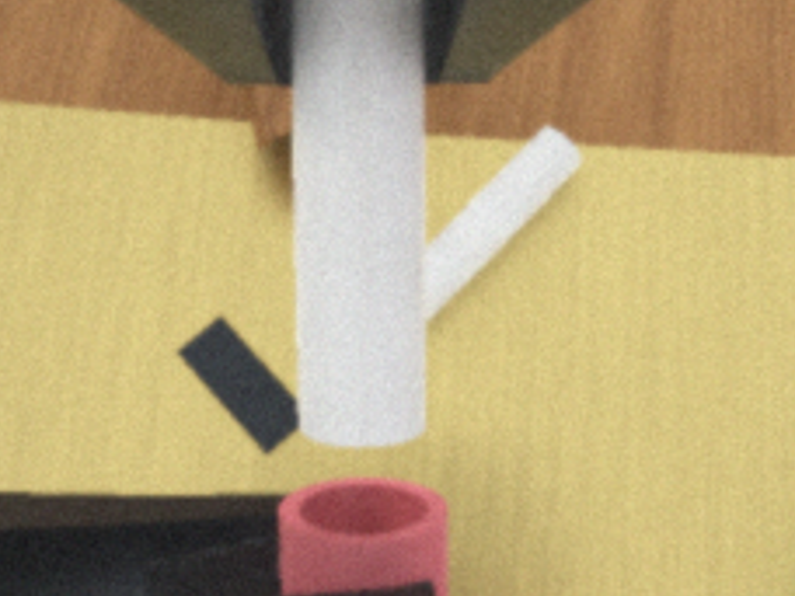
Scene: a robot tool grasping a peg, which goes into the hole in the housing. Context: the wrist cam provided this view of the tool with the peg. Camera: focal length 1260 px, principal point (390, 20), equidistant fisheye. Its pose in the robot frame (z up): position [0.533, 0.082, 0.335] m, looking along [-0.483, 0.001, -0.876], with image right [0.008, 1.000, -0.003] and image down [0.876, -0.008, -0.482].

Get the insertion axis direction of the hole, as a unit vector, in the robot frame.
[0.86, 0.00, -0.50]
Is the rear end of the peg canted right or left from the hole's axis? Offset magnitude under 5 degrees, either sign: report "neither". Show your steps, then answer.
Tip at (362, 425)
30 mm back along its center line: (358, 149)
If it were straight, that would be at (359, 150)
The difference has a component of 0.3 px left
At about 9.68 px/mm, that's 0.3 / 9.68 = 0.0 mm
Its rear end leans asin(0.0 / 30) = 0° that way
Answer: neither
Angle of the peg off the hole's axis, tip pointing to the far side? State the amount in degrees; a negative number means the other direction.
0
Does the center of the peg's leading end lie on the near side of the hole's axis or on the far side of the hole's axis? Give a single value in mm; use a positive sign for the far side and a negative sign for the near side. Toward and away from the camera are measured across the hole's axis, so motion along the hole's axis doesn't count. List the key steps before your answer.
Tip at (362, 425), hole at (363, 508)
Gap along the axis ≈ 10.6 mm
Pushed straight in, it lands at (364, 514)
Its miss has a component of 5.9 px to the near side
Scale that way ≈ 3.55 px/mm
Offset = 5.9 / 3.55 = 1.7 mm
Answer: -1.7
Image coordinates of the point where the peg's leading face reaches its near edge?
(363, 446)
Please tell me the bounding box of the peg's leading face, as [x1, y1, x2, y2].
[299, 405, 426, 446]
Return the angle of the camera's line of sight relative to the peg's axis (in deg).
71
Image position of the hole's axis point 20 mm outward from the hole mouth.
(361, 338)
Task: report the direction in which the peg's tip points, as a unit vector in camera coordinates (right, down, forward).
[0.01, 1.00, 0.02]
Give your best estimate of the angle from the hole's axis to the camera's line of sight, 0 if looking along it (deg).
67
